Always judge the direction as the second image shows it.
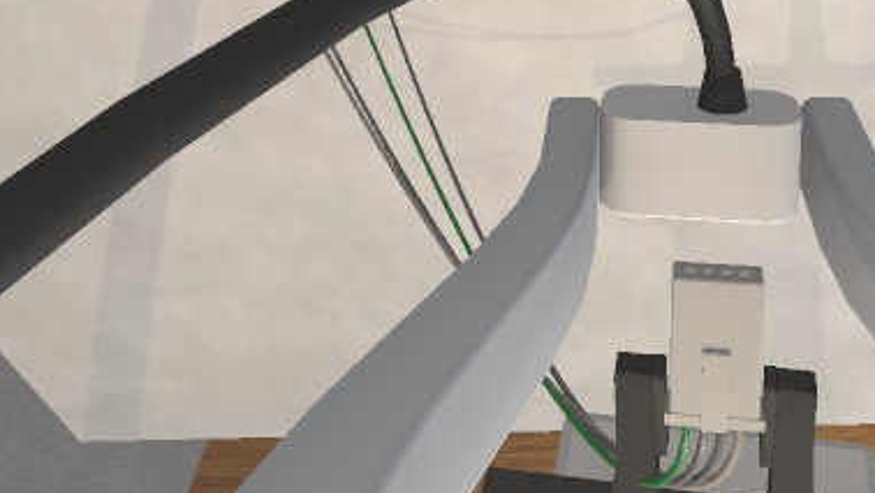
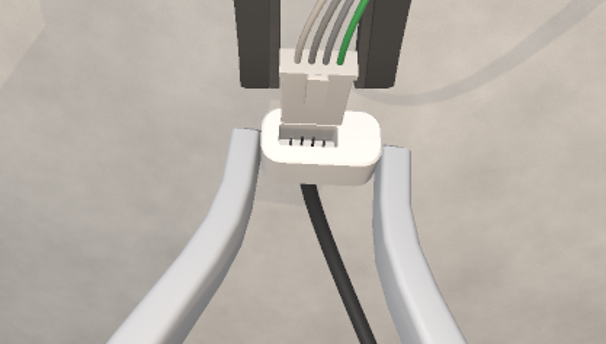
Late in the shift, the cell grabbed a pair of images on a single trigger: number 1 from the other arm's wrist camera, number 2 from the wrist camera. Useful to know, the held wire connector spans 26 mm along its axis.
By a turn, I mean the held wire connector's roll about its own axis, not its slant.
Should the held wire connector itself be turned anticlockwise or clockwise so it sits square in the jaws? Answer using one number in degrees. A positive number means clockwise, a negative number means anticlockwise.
-3
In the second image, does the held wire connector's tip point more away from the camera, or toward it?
Away
